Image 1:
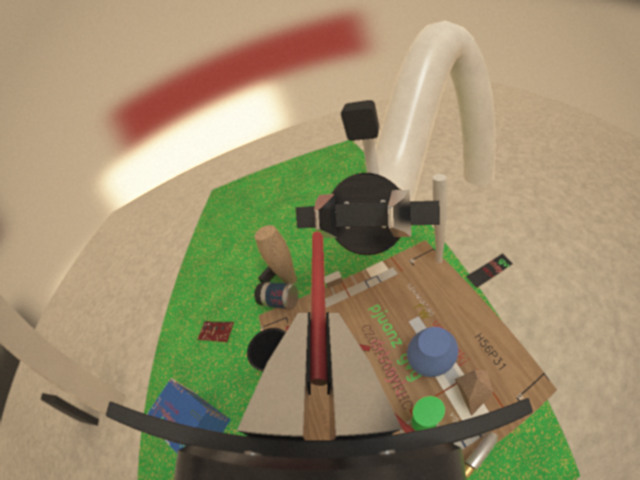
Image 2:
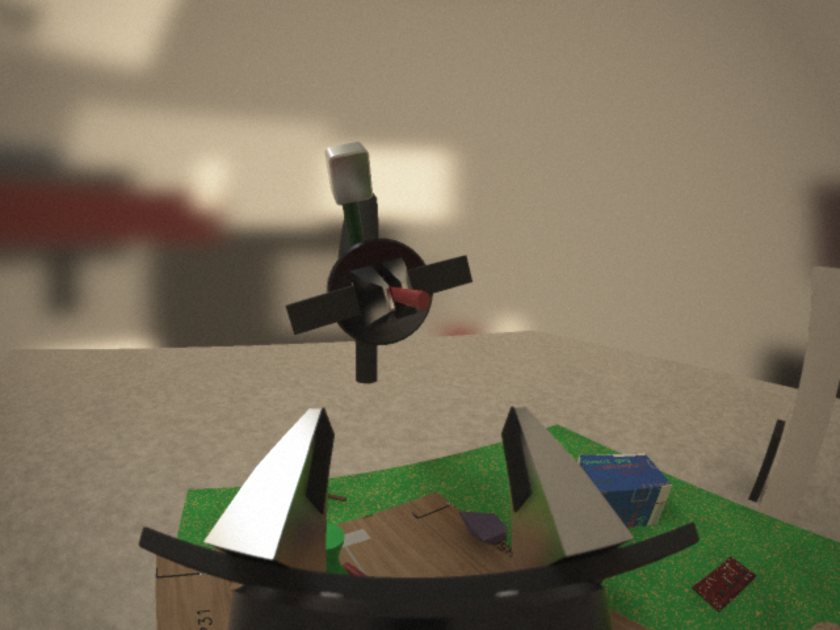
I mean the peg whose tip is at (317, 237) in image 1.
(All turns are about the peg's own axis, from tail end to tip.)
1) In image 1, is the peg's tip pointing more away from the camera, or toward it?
away
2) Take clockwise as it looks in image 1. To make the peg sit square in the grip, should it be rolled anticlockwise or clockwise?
clockwise
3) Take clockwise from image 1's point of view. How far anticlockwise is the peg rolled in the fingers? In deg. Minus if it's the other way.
16
